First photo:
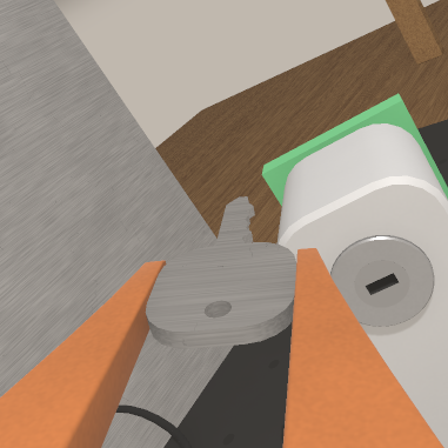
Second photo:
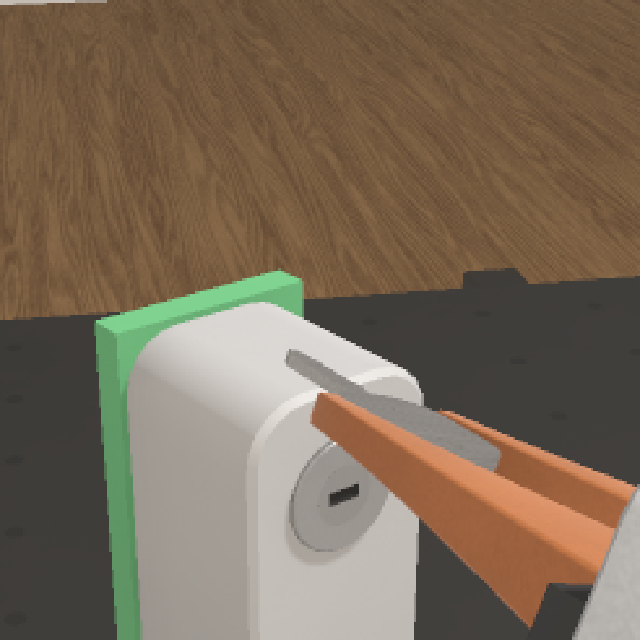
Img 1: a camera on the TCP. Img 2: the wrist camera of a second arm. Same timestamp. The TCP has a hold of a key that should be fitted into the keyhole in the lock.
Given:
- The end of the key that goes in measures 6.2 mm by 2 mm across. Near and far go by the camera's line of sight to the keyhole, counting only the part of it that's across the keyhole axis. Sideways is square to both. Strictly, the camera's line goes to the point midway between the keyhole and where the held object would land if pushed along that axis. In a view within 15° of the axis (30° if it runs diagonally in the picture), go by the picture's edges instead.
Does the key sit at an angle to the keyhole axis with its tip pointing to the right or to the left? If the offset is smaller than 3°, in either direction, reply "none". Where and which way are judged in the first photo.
none

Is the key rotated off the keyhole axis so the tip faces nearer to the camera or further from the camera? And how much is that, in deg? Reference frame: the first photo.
Nearer, 3°

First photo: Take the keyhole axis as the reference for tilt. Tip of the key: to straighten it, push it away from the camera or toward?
Away

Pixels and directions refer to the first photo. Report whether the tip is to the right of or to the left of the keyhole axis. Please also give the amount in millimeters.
Left, 29.6 mm

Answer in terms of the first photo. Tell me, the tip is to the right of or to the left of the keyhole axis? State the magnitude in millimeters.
Left, 29.6 mm

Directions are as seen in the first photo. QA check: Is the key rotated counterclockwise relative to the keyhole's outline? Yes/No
No

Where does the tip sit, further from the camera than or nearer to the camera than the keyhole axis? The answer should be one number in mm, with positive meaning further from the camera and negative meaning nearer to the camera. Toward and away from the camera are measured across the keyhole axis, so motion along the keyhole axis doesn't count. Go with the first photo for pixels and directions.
-21.8

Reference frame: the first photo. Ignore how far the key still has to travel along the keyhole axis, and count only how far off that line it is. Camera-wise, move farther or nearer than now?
Farther

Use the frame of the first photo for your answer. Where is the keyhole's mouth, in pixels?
(382, 284)

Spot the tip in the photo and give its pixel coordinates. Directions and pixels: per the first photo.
(243, 201)

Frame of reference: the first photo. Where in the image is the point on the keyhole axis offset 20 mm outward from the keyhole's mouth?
(392, 340)

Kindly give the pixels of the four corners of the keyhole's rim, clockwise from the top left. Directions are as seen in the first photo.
(365, 285), (393, 272), (399, 282), (370, 295)

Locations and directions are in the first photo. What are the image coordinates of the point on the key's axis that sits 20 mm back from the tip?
(233, 252)

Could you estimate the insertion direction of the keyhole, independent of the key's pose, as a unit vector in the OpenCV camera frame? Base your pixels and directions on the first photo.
[0.05, -0.37, 0.93]

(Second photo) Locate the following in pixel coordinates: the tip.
(291, 355)

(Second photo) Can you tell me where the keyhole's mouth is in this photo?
(344, 494)

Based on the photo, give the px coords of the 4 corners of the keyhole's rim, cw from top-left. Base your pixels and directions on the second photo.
(329, 494), (359, 482), (359, 495), (329, 507)

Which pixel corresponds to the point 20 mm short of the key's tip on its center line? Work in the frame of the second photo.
(369, 403)

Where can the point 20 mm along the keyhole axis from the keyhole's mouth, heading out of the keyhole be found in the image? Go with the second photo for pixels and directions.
(417, 540)

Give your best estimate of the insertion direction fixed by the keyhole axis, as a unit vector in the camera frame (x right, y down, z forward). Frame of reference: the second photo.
[-0.59, -0.37, 0.71]

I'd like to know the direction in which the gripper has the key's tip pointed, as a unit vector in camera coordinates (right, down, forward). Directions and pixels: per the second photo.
[-0.59, -0.42, 0.69]

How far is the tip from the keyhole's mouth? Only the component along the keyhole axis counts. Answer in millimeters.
4.0 mm

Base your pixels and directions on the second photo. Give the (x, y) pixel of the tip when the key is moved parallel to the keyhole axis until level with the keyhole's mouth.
(276, 347)

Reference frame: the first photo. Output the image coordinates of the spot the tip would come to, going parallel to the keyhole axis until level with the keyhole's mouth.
(246, 193)

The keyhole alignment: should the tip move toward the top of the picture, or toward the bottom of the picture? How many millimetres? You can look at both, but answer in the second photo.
Down, 16.2 mm

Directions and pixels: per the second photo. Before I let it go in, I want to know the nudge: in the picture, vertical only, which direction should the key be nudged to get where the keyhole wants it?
Down

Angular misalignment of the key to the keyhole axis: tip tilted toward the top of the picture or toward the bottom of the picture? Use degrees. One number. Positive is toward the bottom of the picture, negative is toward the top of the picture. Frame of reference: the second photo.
-3

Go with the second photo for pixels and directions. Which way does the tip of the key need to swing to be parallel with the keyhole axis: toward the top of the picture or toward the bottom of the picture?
Down
